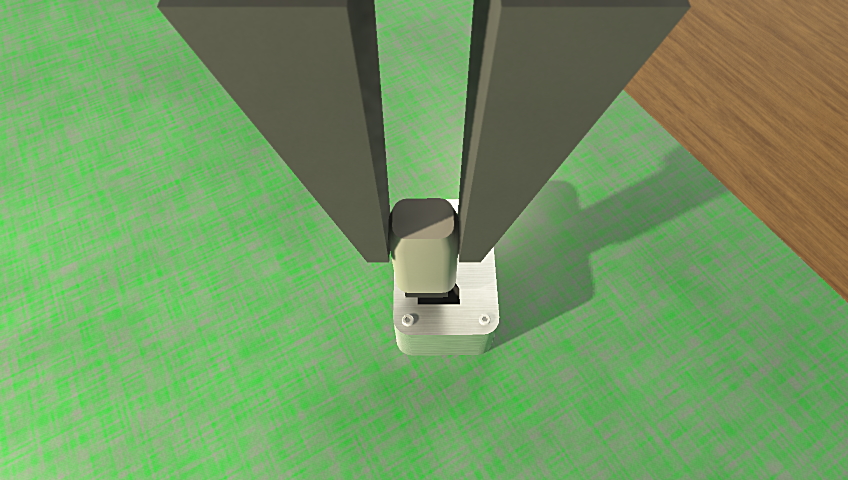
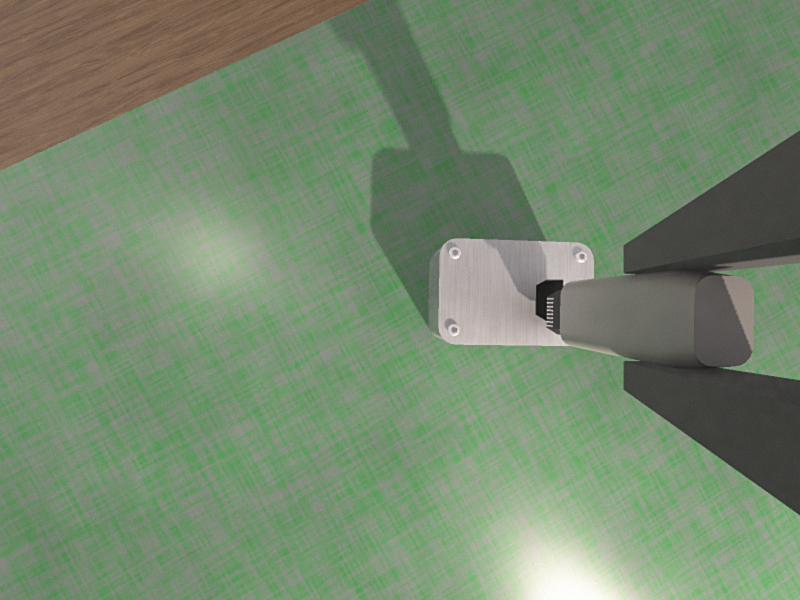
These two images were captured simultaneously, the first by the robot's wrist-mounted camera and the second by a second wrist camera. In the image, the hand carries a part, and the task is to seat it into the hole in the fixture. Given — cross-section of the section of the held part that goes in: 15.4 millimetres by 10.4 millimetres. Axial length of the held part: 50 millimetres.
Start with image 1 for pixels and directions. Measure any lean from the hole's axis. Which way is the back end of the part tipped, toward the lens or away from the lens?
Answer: Toward the lens
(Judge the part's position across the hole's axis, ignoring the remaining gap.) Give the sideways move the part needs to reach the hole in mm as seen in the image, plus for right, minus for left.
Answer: +4 mm
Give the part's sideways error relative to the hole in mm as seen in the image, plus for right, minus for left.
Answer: -4 mm
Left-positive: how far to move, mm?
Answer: -4 mm
